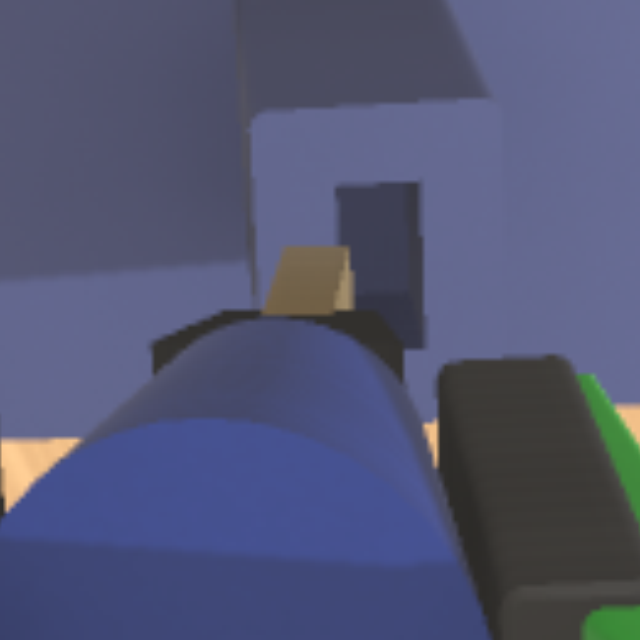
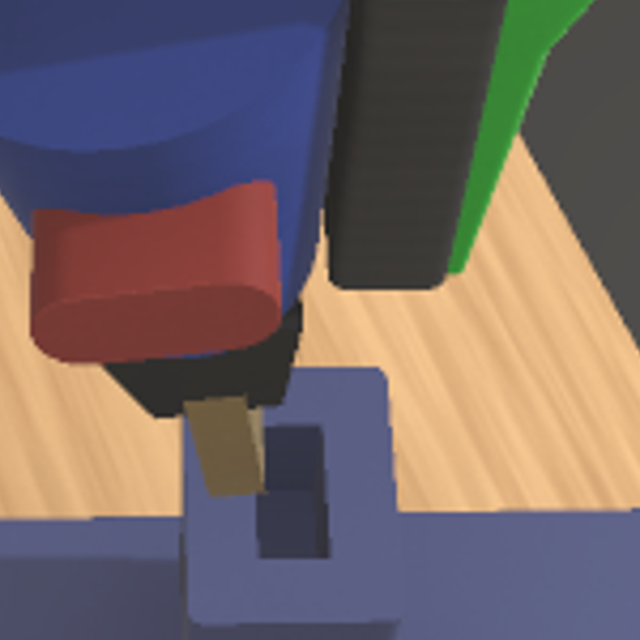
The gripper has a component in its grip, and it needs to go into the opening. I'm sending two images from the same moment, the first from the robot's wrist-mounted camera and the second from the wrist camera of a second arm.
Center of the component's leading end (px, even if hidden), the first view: (321, 321)
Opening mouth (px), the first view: (381, 268)
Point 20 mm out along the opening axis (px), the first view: (408, 376)
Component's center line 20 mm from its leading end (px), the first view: (291, 434)
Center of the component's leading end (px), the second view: (235, 437)
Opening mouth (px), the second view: (290, 491)
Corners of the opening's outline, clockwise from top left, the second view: (252, 425), (322, 424), (330, 558), (257, 559)
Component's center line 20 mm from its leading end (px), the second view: (201, 289)
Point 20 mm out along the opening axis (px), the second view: (306, 362)
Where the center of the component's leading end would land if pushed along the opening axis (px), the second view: (232, 493)
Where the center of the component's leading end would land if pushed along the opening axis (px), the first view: (312, 273)
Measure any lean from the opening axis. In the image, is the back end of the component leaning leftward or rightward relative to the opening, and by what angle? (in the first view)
Leftward, 9°
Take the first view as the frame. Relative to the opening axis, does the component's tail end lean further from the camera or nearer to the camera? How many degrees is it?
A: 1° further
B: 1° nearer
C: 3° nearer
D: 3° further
C
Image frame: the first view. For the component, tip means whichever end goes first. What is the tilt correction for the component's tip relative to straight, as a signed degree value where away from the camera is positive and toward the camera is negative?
-3°
